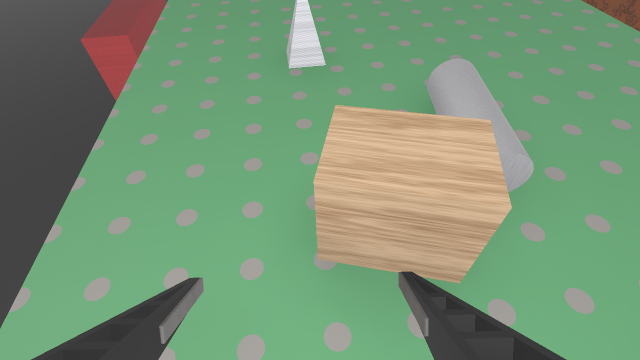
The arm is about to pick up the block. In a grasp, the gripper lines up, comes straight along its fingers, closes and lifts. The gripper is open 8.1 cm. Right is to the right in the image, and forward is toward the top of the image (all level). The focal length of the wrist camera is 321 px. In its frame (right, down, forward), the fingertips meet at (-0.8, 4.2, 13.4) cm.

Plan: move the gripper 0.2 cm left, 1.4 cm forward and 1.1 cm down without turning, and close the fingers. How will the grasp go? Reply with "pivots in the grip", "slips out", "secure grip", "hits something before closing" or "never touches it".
hits something before closing
